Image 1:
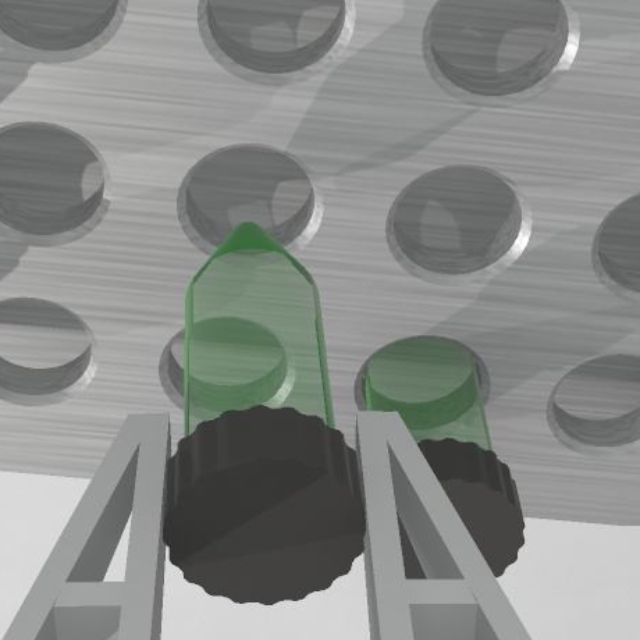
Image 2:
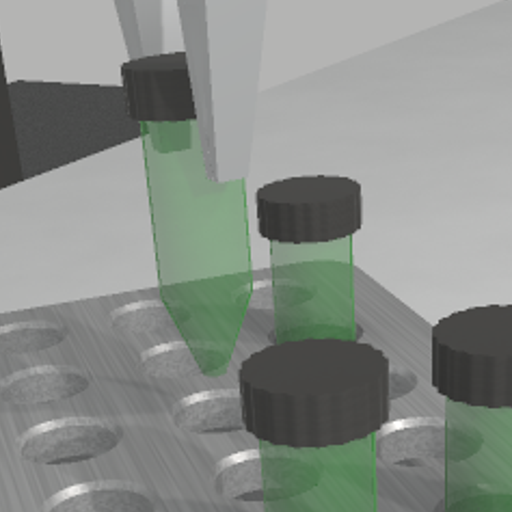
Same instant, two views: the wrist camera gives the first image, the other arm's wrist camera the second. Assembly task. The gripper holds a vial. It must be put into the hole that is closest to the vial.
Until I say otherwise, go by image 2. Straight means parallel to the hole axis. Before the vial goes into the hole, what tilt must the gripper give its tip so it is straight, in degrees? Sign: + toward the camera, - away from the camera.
-2.1°

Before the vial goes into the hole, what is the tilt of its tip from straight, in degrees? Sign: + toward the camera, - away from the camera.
+2.1°
